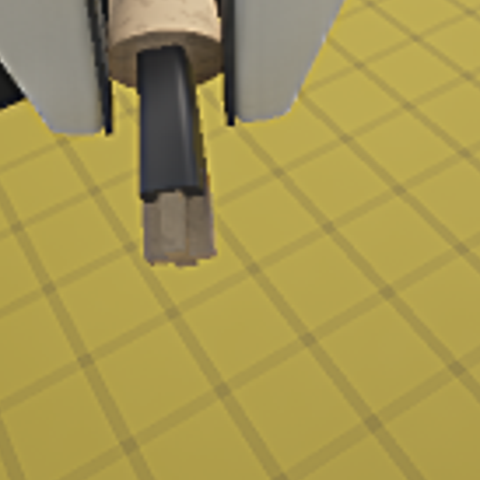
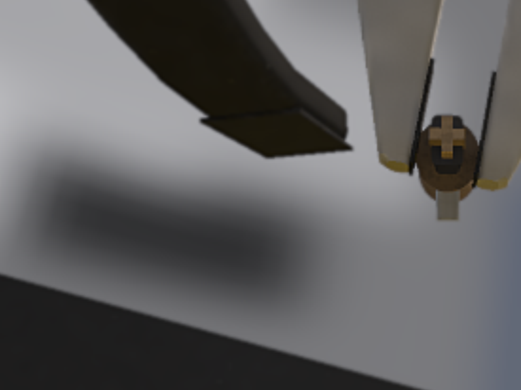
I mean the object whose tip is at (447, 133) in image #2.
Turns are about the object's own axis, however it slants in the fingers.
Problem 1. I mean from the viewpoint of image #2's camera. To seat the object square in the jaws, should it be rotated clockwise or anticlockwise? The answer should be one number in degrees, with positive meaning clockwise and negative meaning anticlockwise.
10
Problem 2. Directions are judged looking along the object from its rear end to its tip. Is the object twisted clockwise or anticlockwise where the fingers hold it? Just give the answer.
clockwise
